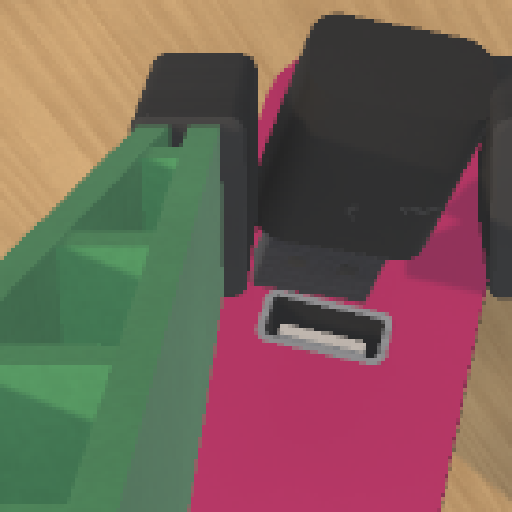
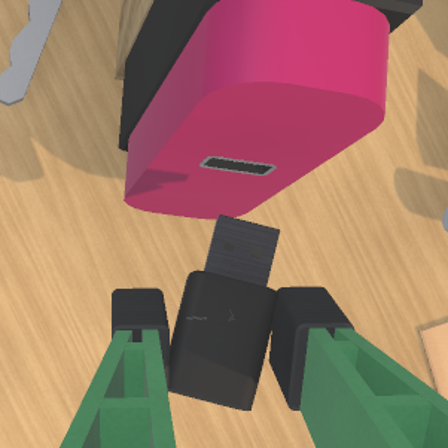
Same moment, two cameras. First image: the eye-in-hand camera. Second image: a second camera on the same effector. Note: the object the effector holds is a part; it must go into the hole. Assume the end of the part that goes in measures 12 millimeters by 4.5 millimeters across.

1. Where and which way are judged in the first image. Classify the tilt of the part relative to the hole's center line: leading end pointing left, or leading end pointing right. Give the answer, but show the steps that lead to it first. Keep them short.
Leading end at (309, 277)
30 mm back along its center line: (389, 100)
If it were straight, that would be at (332, 86)
The difference has a component of 58.6 px right
At about 11.05 px/mm, that's 58.6 / 11.05 = 5.3 mm
Its tail end leans asin(5.3 / 30) = 10° that way, so its leading end points left
Final answer: Left
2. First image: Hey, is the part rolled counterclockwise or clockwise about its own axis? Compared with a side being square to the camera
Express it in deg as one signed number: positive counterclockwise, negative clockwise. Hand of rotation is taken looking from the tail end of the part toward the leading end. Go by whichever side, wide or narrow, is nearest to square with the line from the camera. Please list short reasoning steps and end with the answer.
Across its leading end, its midline runs from (252, 268) to (365, 286)
Square to the camera, that would run from (256, 253) to (362, 301)
So it's rolled about 18° counterclockwise
Final answer: 18
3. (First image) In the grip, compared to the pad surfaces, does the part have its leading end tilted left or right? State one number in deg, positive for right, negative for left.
-15
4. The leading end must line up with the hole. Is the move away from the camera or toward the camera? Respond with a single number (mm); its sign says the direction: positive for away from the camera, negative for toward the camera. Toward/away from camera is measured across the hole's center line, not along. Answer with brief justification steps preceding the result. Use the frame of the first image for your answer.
The first image: leading end at (309, 277), hole at (325, 327)
The second image: leading end at (248, 224), hole at (237, 166)
Let g be the gap along the axis, d the offset away from the first image's camera, and s the offset to the right in the first image
s ≈ -2.3 mm
In the first image it looks 4.8 mm out along the axis: 0.55 g + 0.83 d + 0.01 s = 4.8
In the second image it looks 10.9 mm out along the axis: 0.95 g + 0.32 d - 0.07 s = 10.9
Solving: g = 12.0 mm, d = -2.2 mm
Final answer: 2.2
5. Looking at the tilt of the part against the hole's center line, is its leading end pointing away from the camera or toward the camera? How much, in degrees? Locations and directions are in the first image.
Away, 1 degree
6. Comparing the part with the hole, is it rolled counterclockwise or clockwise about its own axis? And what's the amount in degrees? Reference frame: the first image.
Counterclockwise, 11 degrees
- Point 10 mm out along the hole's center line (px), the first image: (332, 274)
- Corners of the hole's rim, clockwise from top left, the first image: (274, 295), (386, 320), (376, 359), (263, 333)
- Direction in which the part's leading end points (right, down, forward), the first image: [-0.28, 0.58, 0.76]
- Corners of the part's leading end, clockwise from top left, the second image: (219, 213), (281, 229), (275, 235), (216, 220)
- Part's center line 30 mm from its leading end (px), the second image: (210, 374)
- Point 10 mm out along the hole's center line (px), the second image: (234, 215)
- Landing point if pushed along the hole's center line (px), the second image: (252, 163)
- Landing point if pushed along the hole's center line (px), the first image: (302, 341)
